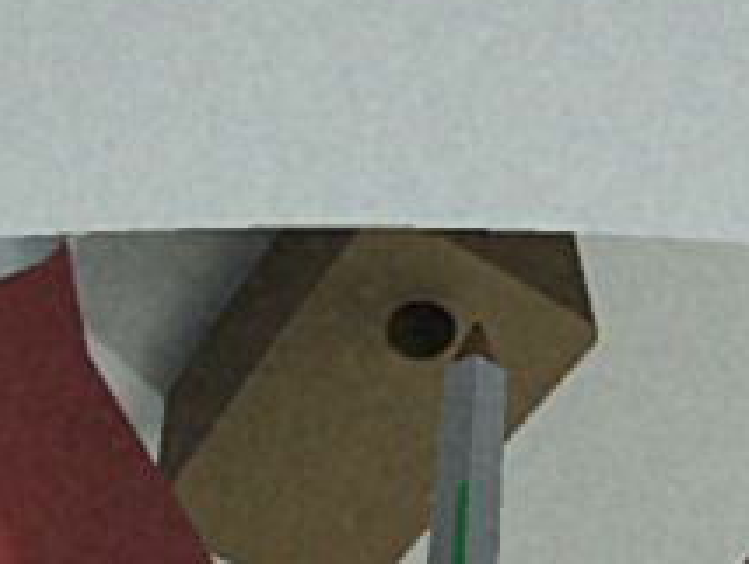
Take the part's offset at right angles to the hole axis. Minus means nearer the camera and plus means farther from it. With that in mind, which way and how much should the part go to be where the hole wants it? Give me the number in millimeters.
+7.0 mm

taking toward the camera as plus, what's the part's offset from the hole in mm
+7.0 mm

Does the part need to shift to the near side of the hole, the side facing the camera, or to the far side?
far

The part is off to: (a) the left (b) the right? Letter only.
b

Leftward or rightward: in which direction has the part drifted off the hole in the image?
Rightward

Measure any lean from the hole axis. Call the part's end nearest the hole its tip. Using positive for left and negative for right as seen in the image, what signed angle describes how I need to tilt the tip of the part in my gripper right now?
6°

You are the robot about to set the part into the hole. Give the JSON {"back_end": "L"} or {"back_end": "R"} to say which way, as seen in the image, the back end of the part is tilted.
{"back_end": "L"}

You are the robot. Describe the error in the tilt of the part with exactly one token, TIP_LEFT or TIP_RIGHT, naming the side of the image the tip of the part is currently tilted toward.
TIP_RIGHT
